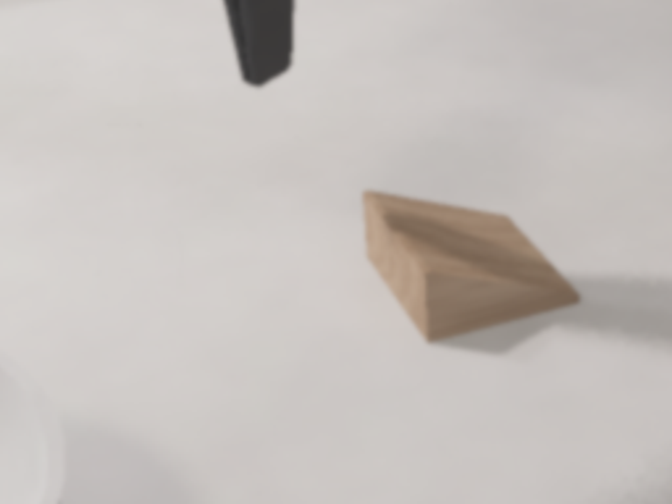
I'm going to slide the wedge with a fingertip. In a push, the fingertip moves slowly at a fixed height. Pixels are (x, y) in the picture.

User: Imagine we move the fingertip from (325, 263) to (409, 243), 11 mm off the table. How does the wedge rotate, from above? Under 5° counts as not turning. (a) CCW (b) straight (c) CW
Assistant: c
